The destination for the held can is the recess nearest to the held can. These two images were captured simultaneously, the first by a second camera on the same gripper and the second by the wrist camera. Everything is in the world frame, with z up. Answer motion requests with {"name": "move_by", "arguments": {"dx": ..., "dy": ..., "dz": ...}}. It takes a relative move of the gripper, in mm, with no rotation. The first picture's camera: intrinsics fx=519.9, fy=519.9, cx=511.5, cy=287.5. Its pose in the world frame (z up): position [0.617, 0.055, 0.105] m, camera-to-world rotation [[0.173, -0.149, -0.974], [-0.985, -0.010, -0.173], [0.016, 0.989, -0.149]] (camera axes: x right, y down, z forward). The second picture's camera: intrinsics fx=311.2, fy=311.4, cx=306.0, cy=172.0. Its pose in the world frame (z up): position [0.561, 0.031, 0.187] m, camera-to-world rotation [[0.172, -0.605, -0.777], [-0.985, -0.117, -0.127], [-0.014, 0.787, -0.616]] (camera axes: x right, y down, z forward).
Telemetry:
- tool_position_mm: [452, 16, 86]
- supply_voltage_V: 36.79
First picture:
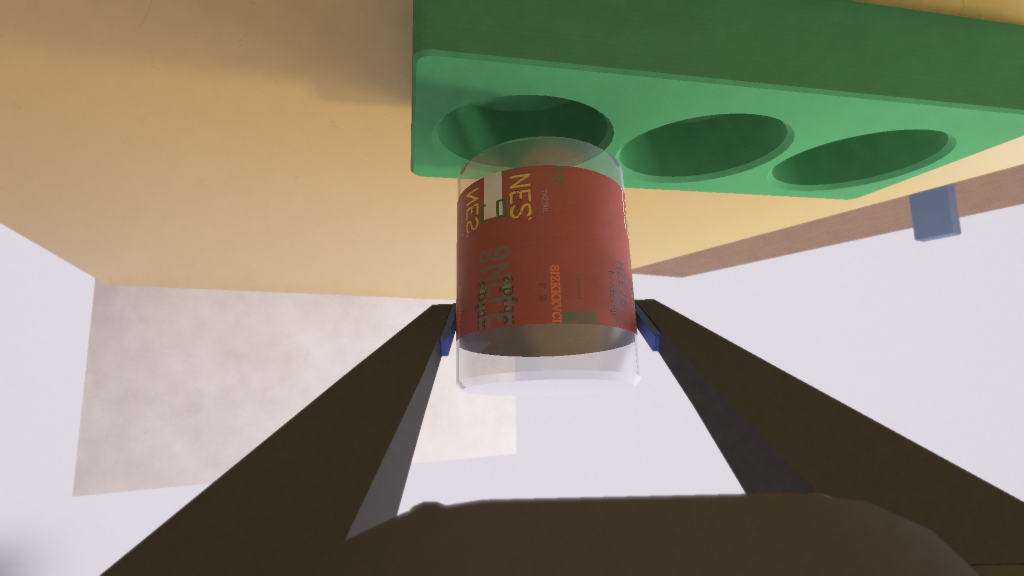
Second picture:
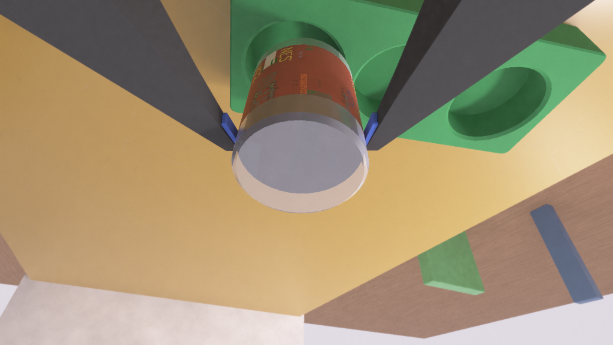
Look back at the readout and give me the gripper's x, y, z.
[452, 16, 86]
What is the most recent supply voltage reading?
36.79 V
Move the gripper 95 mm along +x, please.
{"name": "move_by", "arguments": {"dx": 95, "dy": 0, "dz": 0}}
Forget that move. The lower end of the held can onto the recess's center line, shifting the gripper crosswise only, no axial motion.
{"name": "move_by", "arguments": {"dx": 0, "dy": 5, "dz": 0}}
